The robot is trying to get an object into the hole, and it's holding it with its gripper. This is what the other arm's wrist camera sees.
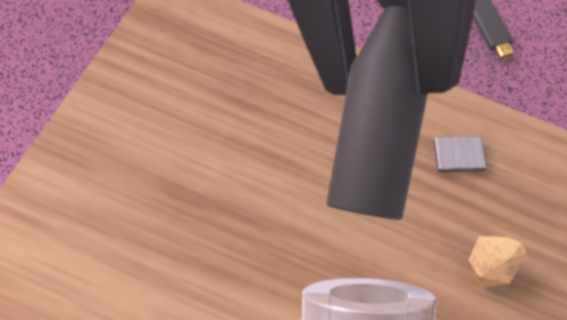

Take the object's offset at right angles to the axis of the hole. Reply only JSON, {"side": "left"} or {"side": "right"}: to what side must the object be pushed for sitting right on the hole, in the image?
{"side": "right"}
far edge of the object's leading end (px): (364, 211)
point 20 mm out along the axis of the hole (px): (374, 202)
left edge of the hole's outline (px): (329, 290)
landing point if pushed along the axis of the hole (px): (360, 289)
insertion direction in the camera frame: [-0.05, 0.97, 0.22]
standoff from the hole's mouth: 17 mm
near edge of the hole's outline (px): (369, 303)
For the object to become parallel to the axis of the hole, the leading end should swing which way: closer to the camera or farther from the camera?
farther
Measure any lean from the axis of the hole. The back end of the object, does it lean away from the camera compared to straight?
Yes
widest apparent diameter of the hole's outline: 80 px
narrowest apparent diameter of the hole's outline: 20 px
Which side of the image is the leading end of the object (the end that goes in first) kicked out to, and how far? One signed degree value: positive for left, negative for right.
7.9°
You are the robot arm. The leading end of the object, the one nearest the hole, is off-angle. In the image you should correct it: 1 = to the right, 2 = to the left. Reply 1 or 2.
1
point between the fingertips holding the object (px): (388, 92)
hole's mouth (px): (369, 293)
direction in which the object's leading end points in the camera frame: [-0.19, 0.97, 0.16]
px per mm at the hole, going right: 4.5
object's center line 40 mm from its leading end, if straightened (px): (374, 16)
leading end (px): (364, 213)
